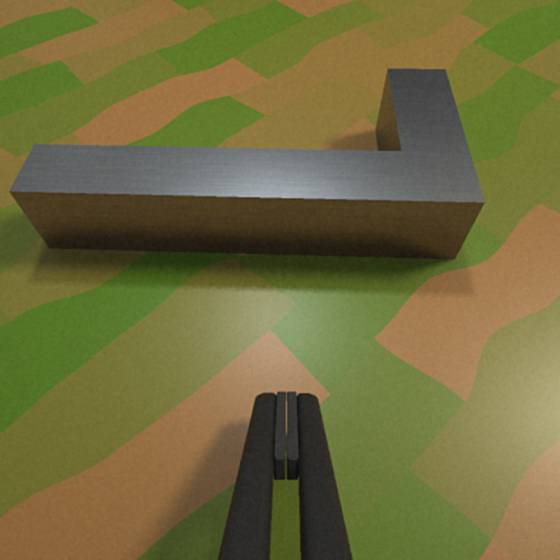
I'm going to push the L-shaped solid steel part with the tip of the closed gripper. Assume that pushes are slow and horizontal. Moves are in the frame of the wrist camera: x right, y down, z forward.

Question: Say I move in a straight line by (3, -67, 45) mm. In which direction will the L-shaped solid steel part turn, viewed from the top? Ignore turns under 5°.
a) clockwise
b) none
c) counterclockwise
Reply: b

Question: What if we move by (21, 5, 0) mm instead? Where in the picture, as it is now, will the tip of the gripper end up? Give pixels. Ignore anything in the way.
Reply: (368, 420)
